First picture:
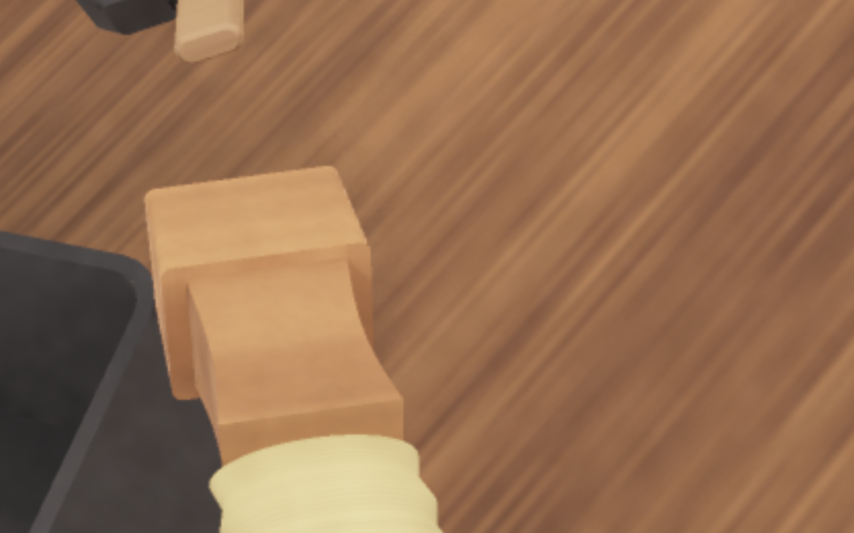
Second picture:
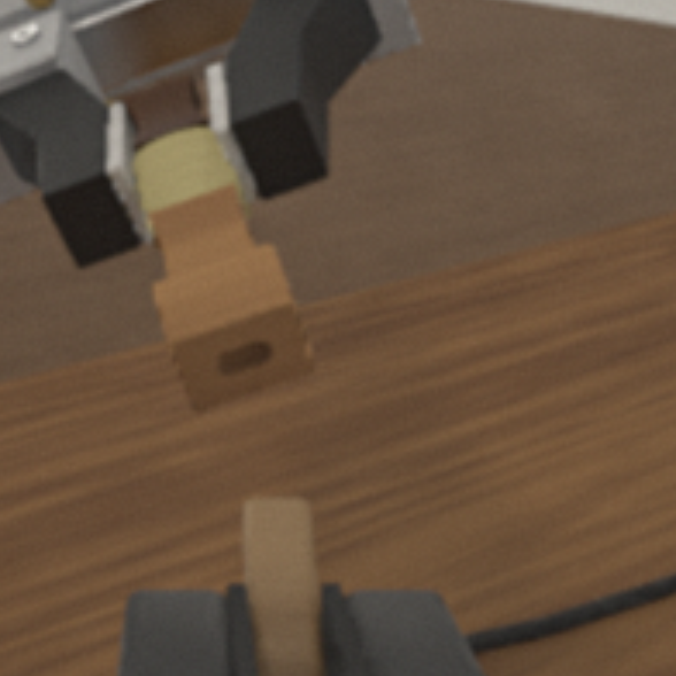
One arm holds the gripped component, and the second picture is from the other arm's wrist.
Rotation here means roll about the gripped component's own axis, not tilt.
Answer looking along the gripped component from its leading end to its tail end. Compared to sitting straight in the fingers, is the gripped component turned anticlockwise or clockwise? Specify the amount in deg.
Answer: 5° clockwise

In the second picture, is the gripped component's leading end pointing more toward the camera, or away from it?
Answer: Toward

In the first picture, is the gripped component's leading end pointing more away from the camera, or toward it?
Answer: Away
